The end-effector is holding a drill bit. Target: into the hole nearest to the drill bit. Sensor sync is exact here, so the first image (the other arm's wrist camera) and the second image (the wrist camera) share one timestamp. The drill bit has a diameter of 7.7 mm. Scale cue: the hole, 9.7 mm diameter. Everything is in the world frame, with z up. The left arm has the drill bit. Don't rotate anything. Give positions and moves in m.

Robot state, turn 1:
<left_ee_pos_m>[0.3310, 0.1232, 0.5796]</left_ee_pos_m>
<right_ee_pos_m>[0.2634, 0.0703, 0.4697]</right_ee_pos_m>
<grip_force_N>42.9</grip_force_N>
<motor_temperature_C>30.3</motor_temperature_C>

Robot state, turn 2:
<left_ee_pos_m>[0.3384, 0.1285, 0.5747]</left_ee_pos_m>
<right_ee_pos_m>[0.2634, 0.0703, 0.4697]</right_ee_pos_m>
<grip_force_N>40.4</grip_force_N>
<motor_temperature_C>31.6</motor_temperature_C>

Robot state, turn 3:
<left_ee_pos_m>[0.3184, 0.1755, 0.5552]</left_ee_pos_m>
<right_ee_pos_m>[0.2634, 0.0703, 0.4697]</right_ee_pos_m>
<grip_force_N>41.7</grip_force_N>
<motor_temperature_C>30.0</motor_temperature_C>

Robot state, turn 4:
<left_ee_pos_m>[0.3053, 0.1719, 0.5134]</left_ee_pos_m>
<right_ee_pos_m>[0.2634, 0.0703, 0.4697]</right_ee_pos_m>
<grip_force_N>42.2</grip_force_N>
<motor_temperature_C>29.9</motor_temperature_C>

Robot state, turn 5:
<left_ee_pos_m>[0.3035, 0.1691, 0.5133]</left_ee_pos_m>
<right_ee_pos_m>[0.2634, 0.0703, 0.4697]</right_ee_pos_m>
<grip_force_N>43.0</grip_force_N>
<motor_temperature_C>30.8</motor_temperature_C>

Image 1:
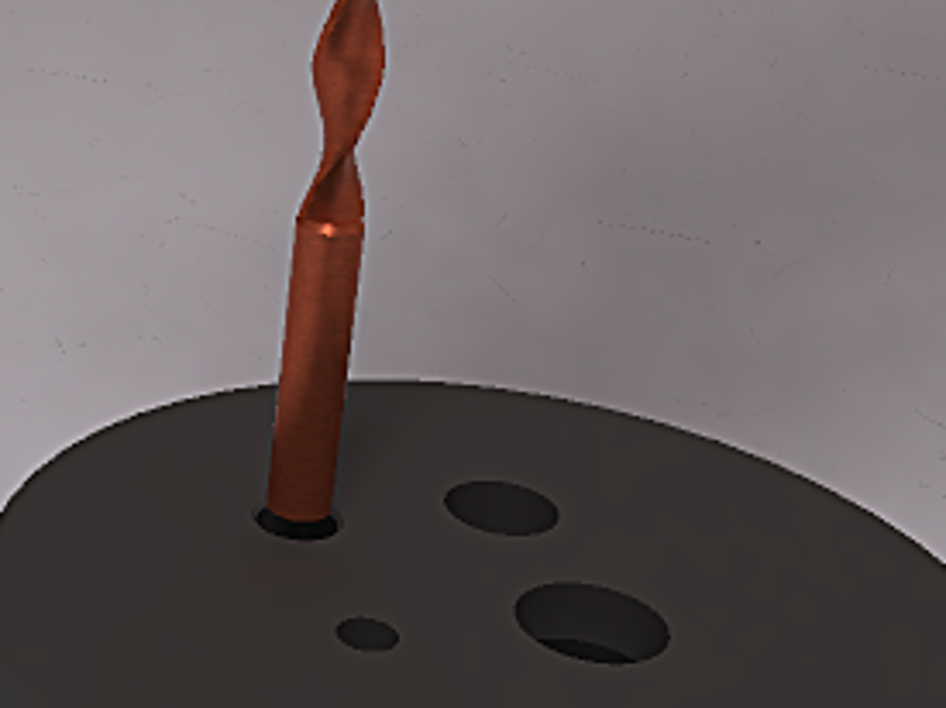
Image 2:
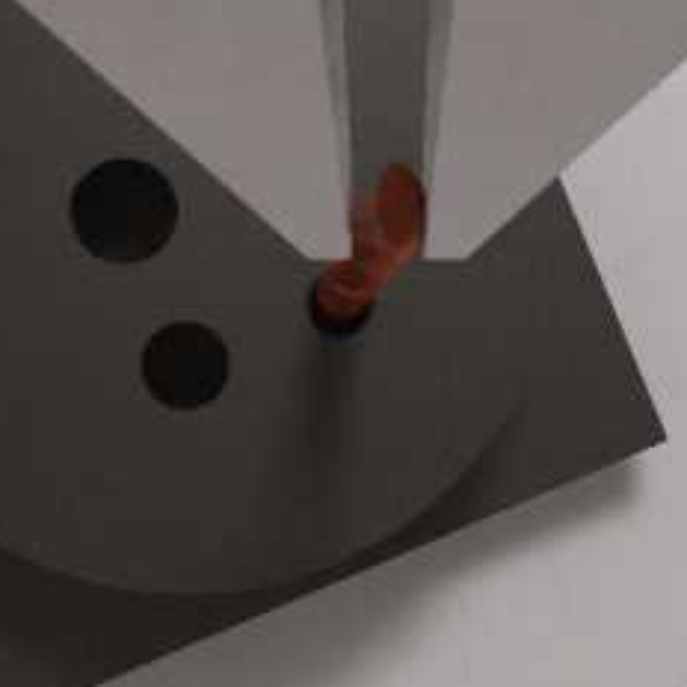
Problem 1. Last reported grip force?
43.0 N
